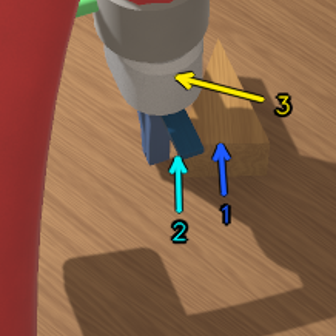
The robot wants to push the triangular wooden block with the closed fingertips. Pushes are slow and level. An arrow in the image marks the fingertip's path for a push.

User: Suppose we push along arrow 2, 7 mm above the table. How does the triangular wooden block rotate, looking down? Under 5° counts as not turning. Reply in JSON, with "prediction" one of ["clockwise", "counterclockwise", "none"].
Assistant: {"prediction": "clockwise"}
